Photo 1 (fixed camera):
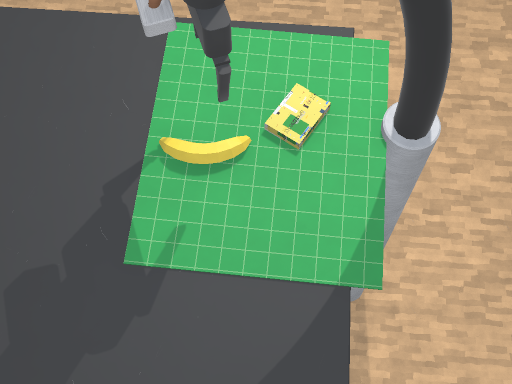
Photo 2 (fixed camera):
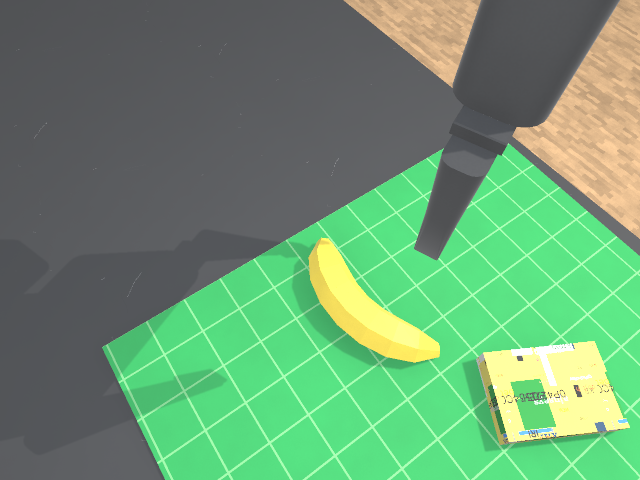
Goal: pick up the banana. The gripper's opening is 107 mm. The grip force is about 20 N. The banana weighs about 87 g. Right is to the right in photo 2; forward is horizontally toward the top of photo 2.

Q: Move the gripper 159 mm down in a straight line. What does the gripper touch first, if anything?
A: The banana
